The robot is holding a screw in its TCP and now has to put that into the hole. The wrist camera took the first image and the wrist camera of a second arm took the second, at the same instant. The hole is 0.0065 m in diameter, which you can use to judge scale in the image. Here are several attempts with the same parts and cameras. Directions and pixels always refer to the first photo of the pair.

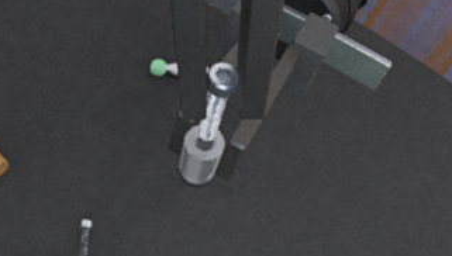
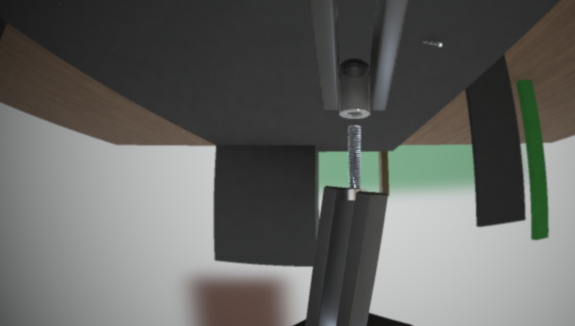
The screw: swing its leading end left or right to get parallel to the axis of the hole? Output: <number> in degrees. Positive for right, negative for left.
0
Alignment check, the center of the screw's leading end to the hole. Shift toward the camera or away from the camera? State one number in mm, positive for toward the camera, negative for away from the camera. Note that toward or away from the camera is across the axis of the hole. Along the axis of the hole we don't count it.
0
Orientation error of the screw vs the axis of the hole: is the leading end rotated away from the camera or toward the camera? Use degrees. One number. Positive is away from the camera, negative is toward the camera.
0

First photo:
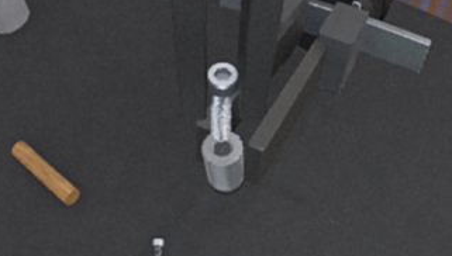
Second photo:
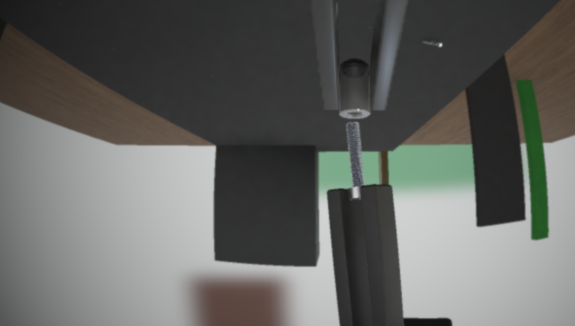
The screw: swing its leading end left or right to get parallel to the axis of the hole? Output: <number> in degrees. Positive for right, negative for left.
5
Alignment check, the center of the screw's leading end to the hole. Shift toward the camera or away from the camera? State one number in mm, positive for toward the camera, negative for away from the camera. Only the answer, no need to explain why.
2
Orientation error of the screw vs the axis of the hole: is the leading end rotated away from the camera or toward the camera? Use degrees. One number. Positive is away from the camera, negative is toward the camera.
2

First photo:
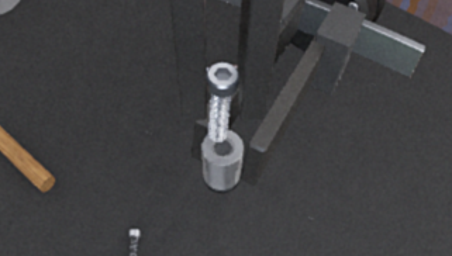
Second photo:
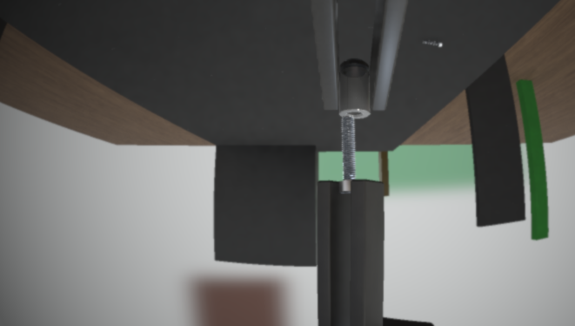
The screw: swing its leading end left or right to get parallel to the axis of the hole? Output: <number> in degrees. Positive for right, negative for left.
2
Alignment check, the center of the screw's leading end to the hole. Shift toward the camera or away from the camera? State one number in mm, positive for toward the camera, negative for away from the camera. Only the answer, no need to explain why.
3
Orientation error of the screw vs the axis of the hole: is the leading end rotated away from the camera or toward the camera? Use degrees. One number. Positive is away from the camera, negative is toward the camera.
-1

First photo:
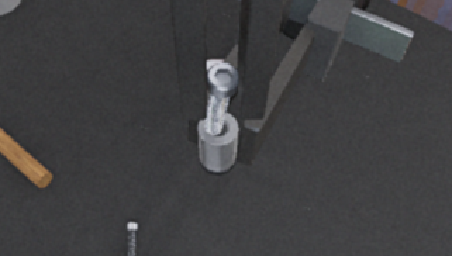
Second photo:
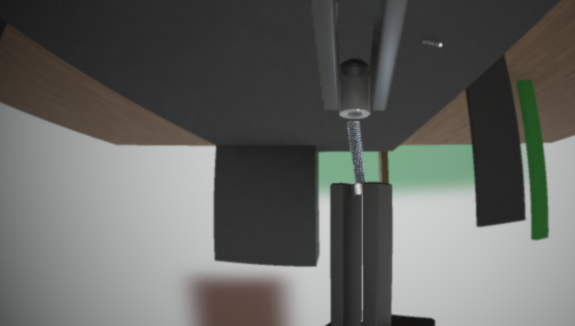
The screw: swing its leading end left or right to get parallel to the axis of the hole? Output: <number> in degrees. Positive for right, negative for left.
5
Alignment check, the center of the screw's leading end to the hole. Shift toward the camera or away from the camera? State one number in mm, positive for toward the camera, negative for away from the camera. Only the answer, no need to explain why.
-2
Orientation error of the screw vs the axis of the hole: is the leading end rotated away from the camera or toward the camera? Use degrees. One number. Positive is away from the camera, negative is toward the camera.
5

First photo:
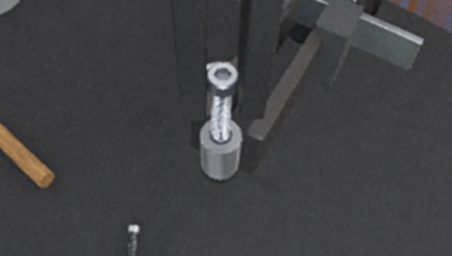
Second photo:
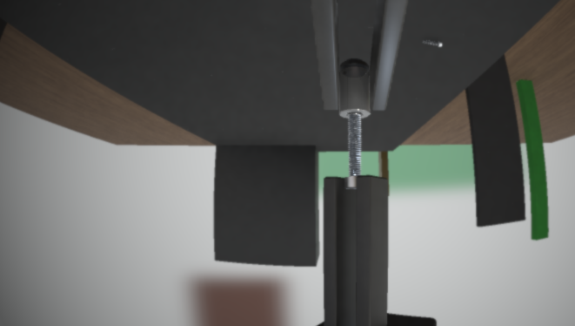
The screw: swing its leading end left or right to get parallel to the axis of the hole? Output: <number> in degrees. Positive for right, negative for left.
0
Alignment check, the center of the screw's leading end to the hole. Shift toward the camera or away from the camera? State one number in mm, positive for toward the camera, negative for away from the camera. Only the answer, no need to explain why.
0
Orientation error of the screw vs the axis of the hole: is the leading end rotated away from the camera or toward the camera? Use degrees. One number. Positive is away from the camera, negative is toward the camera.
0
